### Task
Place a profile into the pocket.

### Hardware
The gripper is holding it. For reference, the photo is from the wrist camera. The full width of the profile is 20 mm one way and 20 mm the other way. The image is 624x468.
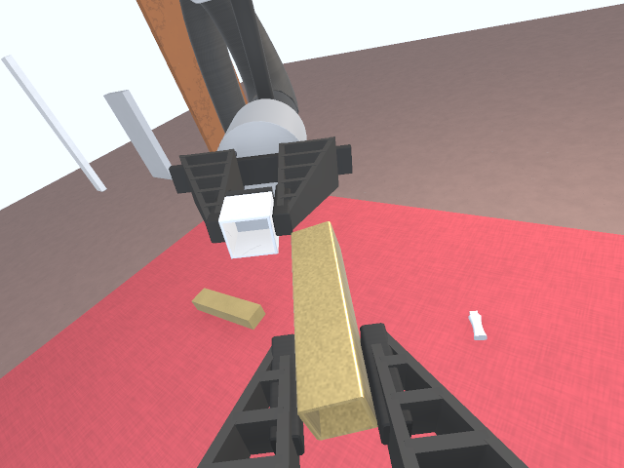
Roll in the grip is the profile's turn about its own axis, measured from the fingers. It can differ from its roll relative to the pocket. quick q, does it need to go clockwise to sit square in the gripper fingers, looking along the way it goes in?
yes
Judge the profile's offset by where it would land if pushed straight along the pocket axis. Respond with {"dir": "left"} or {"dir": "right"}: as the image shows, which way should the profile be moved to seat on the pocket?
{"dir": "left"}
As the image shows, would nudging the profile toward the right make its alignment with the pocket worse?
Yes
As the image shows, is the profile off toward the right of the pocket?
Yes
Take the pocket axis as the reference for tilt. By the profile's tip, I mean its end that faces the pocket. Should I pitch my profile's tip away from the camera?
No.
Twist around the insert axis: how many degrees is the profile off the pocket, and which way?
13°, counterclockwise
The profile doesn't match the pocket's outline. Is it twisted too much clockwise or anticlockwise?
anticlockwise
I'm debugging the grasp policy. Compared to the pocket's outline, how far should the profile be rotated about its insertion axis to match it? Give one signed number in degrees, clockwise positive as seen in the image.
13°
